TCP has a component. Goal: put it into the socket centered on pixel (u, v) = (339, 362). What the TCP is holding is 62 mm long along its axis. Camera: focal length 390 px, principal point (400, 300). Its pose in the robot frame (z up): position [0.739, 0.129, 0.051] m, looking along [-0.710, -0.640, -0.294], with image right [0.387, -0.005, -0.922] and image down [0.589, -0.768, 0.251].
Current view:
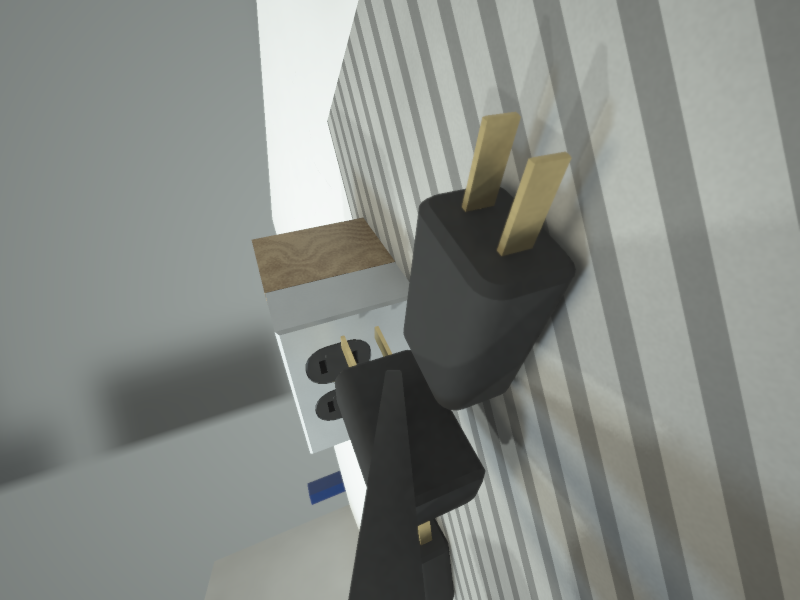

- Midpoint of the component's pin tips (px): (359, 336)
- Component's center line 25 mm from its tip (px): (384, 392)
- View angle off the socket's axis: 49°
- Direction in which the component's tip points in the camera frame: [-0.39, -0.66, 0.64]
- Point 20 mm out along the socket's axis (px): (355, 401)
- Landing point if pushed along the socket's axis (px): (355, 326)
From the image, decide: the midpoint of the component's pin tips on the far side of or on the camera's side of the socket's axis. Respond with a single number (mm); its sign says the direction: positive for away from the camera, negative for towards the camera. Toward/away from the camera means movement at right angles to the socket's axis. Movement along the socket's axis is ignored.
-14
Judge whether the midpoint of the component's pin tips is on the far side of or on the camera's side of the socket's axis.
Camera's side
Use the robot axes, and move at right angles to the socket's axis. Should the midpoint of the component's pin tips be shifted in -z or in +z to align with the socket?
+z
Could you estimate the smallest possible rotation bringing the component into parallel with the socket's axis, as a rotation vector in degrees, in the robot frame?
[0, 0, 6]
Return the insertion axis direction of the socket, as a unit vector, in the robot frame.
[-1.00, 0.00, 0.00]
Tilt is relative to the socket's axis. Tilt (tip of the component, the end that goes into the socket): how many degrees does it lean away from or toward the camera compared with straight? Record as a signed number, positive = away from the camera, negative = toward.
-5°
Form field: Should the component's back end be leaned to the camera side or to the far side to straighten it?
The back end should be leaned 5° to the camera side.
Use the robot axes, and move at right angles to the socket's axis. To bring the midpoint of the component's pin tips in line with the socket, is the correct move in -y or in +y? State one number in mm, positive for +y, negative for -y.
-16
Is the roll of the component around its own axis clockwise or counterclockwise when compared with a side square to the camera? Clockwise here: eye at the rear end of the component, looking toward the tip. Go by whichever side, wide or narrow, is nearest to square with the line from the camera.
Clockwise
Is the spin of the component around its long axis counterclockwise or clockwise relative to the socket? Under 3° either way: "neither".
neither
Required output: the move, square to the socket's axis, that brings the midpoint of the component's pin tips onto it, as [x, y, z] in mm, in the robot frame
[0.0, -16.2, 7.8]
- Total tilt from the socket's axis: 6°
